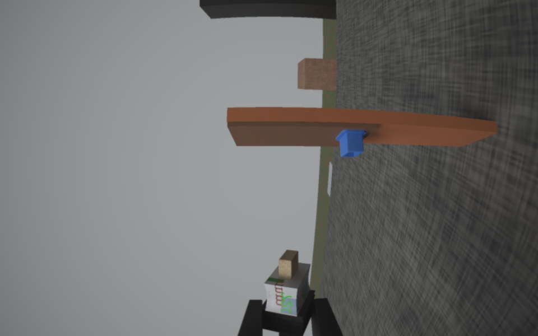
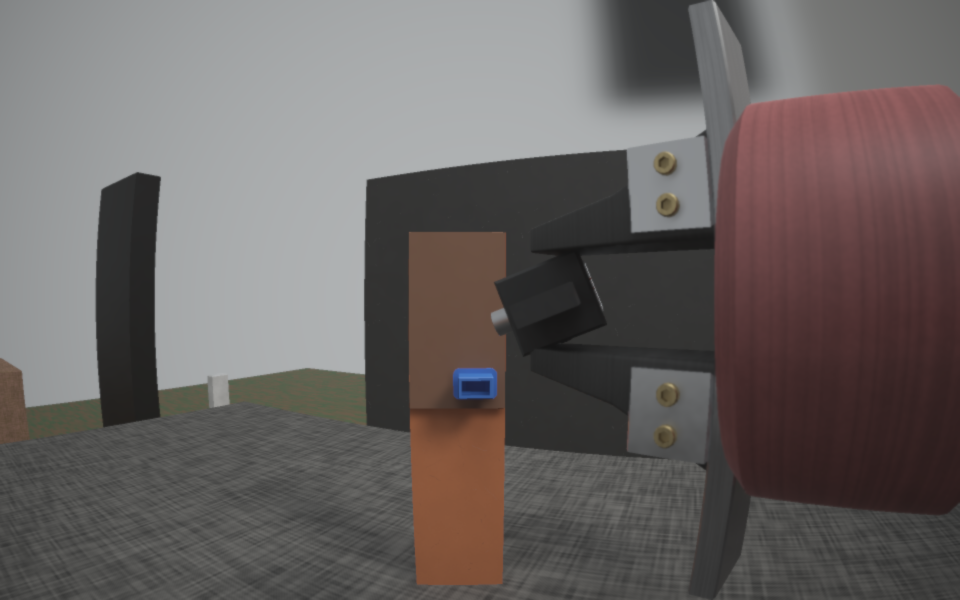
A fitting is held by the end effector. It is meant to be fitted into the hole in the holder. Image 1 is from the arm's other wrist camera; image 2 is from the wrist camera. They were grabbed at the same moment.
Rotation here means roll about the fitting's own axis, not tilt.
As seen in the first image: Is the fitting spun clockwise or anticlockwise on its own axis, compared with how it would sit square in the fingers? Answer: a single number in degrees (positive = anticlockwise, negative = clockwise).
-21
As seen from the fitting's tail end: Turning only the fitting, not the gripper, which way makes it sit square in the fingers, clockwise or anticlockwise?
Clockwise
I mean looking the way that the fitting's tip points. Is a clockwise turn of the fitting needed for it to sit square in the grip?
Yes
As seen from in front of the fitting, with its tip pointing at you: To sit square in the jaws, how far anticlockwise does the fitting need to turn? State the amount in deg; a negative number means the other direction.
21
